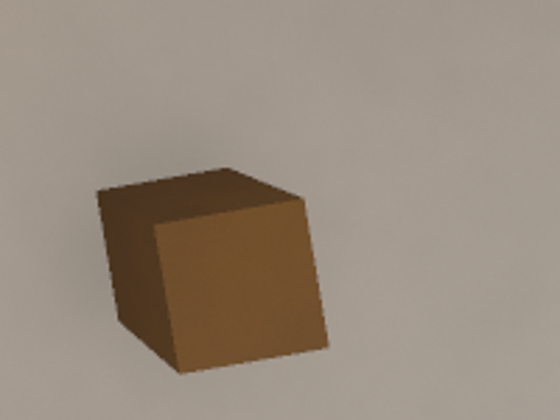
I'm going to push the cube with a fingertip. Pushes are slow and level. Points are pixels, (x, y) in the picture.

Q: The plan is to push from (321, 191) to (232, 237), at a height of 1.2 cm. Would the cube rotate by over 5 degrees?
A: No
